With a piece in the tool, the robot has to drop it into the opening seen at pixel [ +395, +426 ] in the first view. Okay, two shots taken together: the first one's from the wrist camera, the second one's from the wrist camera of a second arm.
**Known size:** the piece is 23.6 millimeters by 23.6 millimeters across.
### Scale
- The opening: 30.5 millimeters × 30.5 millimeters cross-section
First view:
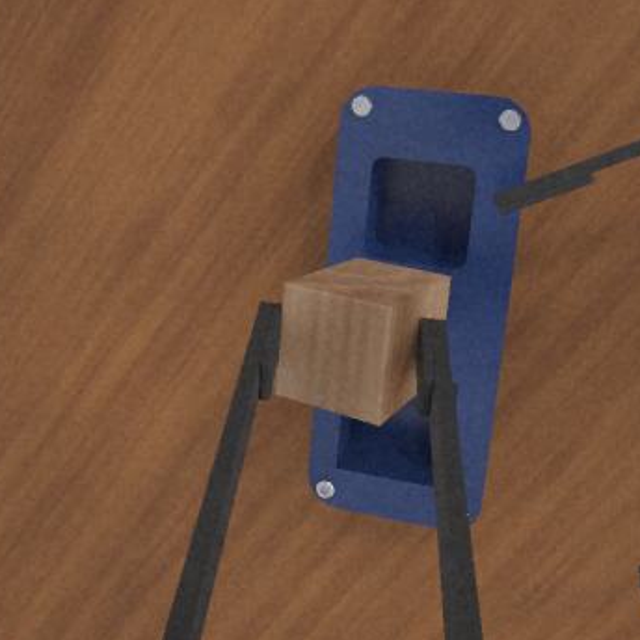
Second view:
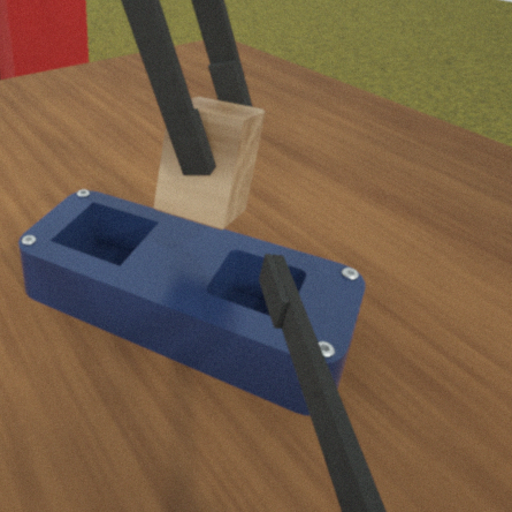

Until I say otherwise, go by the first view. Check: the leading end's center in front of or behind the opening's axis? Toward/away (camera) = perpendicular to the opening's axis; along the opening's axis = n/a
In front
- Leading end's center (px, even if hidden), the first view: (398, 314)
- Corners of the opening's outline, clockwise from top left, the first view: (345, 364), (458, 383), (445, 489), (335, 468)
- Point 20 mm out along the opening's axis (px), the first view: (384, 460)
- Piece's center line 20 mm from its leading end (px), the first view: (362, 334)
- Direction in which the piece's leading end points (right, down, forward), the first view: [0.46, -0.10, 0.88]
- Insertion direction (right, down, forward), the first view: [0.21, -0.15, 0.97]
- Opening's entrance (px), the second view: (105, 231)
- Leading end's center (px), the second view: (200, 210)
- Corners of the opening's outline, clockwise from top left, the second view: (49, 240), (93, 202), (159, 222), (120, 266)
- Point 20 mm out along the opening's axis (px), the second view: (103, 186)
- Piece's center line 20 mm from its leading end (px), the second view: (210, 153)
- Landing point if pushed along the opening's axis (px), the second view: (197, 261)
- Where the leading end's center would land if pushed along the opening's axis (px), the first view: (408, 292)
